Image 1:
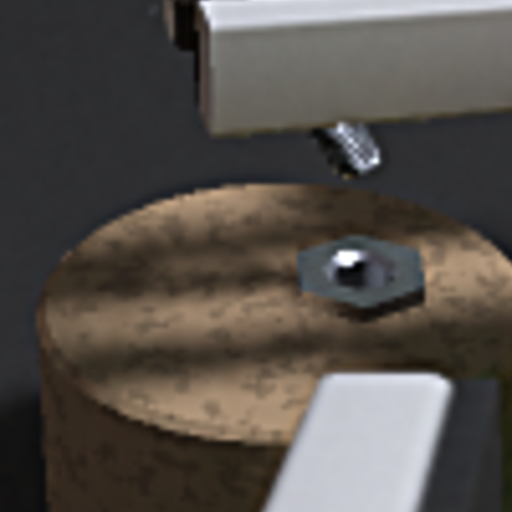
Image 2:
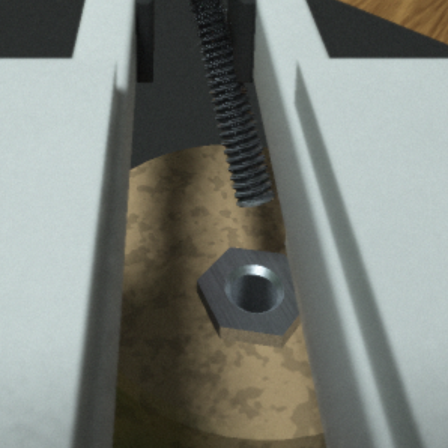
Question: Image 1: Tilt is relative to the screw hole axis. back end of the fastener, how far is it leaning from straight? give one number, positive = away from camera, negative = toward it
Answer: -21.8°

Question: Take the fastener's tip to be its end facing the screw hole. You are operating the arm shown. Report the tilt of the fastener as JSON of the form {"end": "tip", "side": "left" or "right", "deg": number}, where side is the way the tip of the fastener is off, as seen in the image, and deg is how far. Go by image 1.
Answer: {"end": "tip", "side": "right", "deg": 24.1}

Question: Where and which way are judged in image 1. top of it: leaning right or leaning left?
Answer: left

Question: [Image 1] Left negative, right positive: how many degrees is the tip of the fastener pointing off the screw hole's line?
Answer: 24.1°

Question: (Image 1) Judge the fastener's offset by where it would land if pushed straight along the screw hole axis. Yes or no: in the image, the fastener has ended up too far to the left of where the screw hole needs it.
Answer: Yes
